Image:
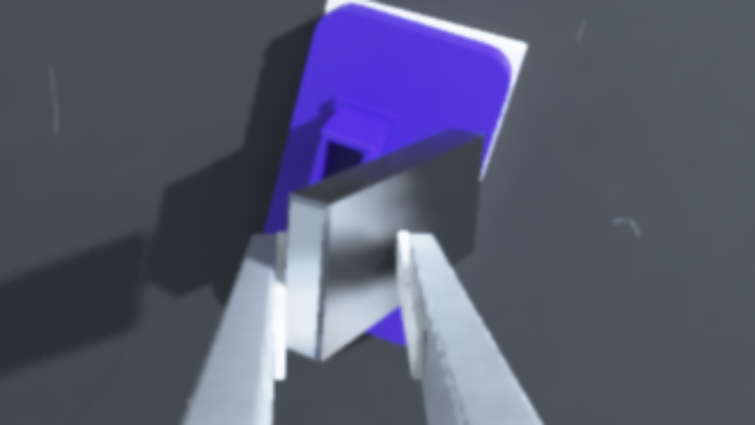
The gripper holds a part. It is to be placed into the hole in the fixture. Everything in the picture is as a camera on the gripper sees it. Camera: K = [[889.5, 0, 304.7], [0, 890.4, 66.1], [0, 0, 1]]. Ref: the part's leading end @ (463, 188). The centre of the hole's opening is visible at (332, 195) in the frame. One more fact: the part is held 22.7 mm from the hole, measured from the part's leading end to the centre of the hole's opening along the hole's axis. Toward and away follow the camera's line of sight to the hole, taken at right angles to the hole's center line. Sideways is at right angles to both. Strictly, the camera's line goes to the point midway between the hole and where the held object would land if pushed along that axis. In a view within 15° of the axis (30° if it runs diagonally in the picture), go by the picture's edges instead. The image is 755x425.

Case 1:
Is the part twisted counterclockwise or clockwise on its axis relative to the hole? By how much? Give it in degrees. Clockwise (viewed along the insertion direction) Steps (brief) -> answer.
Across its leading end, its midline runs from (459, 242) to (469, 133)
Matched to the hole, that would run from (447, 237) to (481, 137)
So it's rolled about 13° counterclockwise
Final answer: Counterclockwise, 13 deg
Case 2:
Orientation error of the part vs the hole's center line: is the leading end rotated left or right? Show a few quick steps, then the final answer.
Leading end at (463, 188)
50 mm back along its center line: (348, 253)
If it were straight, that would be at (430, 300)
The difference has a component of 93.8 px left
At about 5.9 px/mm, that's 93.8 / 5.9 = 15.9 mm
Its tail end leans asin(15.9 / 50) = 19° that way, so its leading end points right
Final answer: Right
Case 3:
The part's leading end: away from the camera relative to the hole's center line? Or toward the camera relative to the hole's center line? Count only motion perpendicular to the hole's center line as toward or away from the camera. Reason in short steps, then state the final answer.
Leading end at (463, 188), hole at (332, 195)
Gap along the axis ≈ 22.7 mm
Pushed straight in, it lands at (474, 153)
Its miss has a component of 100.6 px toward the camera
Scale that way ≈ 3.62 px/mm
Offset = 100.6 / 3.62 = 27.8 mm
Final answer: Toward
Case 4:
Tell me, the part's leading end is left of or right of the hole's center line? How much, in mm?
Right, 27.4 mm
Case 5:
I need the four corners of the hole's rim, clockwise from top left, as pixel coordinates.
(327, 139), (364, 152), (337, 248), (301, 235)
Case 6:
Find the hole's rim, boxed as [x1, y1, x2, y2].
[301, 139, 364, 248]
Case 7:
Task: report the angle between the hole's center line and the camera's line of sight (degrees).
27 deg
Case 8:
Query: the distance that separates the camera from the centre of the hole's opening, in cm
23.4 cm
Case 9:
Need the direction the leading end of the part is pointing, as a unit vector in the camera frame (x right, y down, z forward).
[0.55, -0.11, 0.83]
